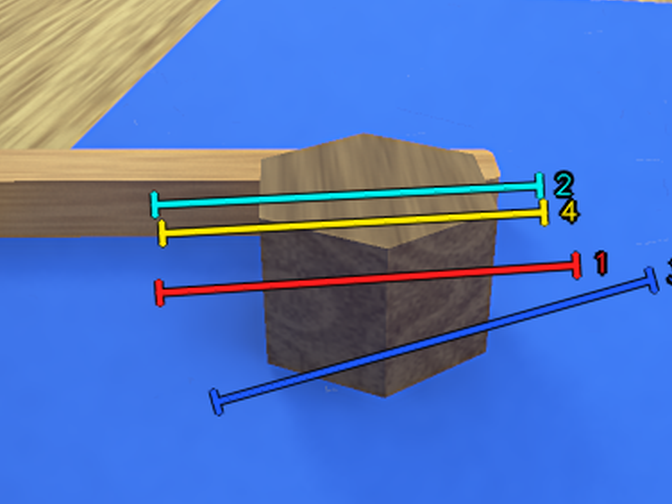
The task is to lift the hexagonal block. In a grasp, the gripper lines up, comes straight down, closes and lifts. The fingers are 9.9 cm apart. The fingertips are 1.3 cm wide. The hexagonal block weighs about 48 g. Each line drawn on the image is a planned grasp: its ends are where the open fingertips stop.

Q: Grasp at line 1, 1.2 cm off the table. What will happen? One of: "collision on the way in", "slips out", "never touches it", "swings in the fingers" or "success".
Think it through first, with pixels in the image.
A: Open fingertips: (159, 292) and (576, 265)
Way in: clear.
The fingers overlap it by 2.5 cm from their tips.
Width at the pads: 4.9 cm
Once gripped, the pads press on it head-on.
Weight: about 48 g
Center of mass: (373, 255), 0.1 cm horizontally from the middle of where it's gripped
The pads can hold that.
Answer: success
